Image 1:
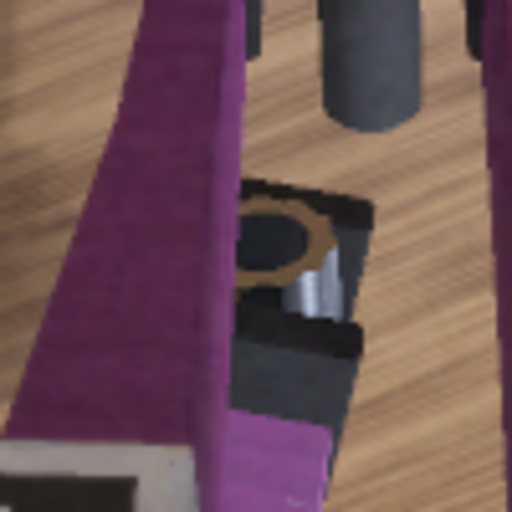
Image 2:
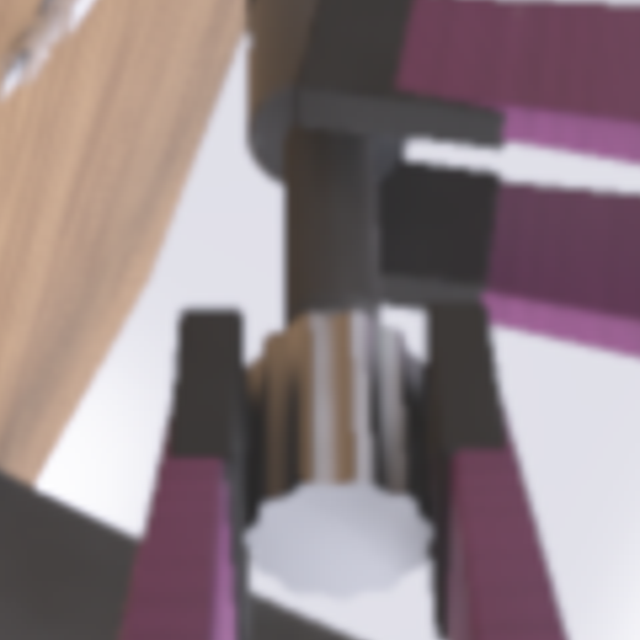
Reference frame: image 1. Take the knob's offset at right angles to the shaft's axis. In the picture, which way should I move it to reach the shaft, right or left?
right

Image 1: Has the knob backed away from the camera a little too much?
Yes

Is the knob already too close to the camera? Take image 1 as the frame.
No
